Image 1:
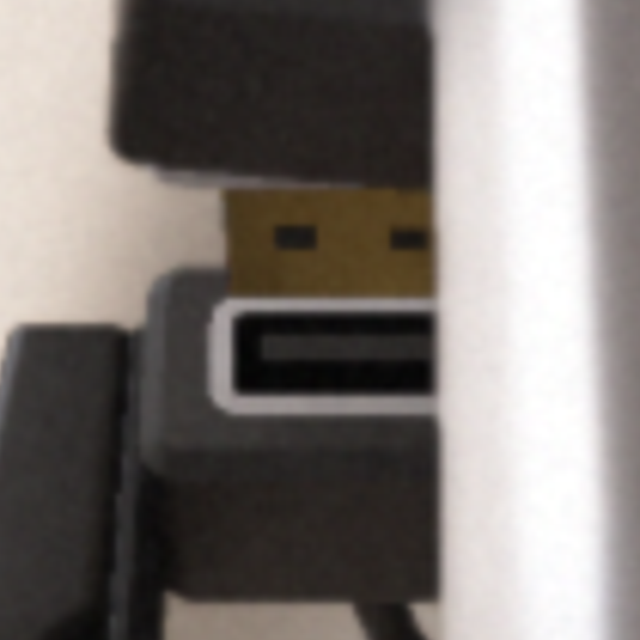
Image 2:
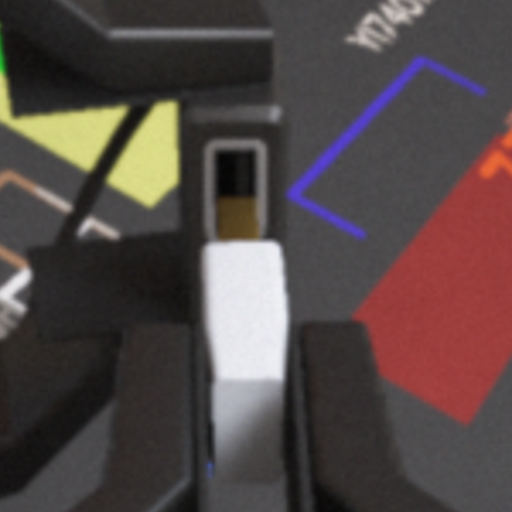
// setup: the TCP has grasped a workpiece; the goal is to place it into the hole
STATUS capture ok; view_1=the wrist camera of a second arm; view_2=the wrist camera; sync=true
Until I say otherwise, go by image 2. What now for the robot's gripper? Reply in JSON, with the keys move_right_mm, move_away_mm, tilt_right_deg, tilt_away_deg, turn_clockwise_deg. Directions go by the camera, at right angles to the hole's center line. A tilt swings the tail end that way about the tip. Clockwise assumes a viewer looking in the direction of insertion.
{"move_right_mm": 0.2, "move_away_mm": -0.1, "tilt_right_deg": 0, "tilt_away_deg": 0, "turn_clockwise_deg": 0}
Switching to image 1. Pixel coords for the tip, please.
(353, 263)
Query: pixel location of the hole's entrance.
(352, 354)
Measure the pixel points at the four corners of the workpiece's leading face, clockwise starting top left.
(231, 224), (475, 225), (477, 302), (229, 302)
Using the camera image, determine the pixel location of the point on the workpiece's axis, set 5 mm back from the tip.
(353, 205)
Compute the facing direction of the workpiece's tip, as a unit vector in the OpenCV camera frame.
[-0.01, 0.49, 0.87]
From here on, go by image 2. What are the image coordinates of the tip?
(236, 239)
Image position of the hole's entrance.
(235, 192)
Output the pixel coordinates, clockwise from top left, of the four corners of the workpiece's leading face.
(216, 196), (256, 195), (255, 280), (217, 281)
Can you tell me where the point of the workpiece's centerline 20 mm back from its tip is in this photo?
(243, 356)
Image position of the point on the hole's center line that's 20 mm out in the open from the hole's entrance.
(241, 300)
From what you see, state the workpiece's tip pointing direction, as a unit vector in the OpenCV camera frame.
[-0.04, -0.70, 0.72]
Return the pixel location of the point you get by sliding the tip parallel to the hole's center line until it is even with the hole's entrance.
(233, 193)
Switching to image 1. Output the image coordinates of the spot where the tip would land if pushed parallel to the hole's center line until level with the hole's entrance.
(354, 357)
